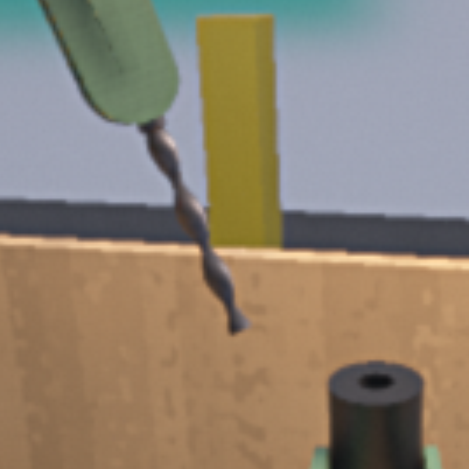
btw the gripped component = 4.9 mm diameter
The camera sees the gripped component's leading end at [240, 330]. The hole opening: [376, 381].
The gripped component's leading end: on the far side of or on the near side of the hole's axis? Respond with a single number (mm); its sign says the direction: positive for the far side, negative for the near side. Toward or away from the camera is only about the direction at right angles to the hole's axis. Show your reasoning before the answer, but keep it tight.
Lower end at [240, 330], hole at [376, 381]
Gap along the axis ≈ 1.6 mm
Pushed straight in, it lands at [241, 338]
Its miss has a component of 48.2 px to the far side
Scale that way ≈ 2.41 px/mm
Offset = 48.2 / 2.41 = 20.0 mm
So: 20.0

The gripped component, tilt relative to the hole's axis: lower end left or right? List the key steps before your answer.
Lower end at [240, 330]
30 mm back along its center line: [174, 178]
If it were straight, that would be at [231, 168]
The difference has a component of 58.1 px left
At about 5.88 px/mm, that's 58.1 / 5.88 = 9.9 mm
Its rear end leans asin(9.9 / 30) = 19° that way, so its lower end points right
So: Right

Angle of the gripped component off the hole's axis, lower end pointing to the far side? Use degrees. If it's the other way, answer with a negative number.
-2

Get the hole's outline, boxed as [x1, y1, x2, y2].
[357, 373, 394, 389]

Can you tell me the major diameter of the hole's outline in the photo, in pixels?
37 px

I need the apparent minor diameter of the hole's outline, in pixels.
17 px

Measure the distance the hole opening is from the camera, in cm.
14.4 cm

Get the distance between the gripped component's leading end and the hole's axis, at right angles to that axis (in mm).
30.6 mm
